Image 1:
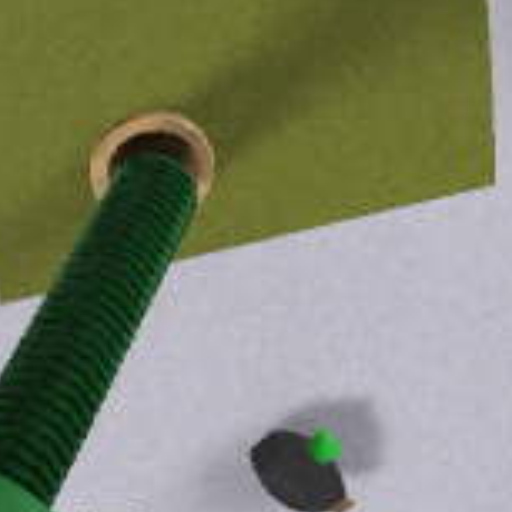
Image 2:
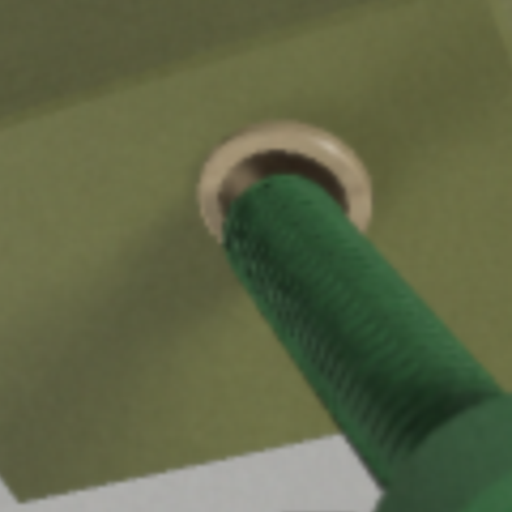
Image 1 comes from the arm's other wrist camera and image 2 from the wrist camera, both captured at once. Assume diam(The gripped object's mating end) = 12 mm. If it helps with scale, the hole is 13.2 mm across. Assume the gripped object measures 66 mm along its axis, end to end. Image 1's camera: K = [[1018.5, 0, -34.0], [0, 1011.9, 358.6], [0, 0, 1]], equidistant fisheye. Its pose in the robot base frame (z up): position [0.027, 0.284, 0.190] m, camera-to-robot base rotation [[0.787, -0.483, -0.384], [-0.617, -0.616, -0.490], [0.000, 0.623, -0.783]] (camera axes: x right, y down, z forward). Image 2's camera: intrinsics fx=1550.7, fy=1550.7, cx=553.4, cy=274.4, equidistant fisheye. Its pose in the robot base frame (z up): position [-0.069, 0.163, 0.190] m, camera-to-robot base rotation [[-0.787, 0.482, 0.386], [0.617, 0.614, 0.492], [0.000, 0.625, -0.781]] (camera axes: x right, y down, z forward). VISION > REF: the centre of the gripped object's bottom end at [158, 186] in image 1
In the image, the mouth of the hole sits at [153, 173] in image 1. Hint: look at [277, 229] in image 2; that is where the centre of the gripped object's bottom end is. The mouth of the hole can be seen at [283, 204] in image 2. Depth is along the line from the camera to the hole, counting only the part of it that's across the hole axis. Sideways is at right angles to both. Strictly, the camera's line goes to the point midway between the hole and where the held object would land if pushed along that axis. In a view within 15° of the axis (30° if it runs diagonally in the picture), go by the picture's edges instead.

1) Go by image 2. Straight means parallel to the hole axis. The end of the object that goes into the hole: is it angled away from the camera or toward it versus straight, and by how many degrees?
Away from the camera, 20°
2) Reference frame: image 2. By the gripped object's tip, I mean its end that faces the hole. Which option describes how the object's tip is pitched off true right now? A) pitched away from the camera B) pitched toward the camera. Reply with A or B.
A
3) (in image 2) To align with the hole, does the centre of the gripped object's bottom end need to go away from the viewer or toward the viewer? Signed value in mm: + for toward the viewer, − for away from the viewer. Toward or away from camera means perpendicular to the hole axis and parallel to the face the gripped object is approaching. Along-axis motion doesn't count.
0.0
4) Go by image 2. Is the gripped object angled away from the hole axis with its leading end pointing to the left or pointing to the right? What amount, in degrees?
Left, 21°
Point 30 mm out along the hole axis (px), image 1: [193, 296]
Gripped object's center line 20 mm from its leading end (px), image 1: [107, 284]
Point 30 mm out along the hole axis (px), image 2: [236, 414]
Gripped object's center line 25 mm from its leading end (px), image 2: [362, 338]
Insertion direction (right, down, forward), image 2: [0.00, -0.62, 0.78]
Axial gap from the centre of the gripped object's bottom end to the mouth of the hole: 4.0 mm
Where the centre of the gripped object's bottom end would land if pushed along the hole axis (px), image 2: [283, 204]
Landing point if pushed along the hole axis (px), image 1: [153, 172]
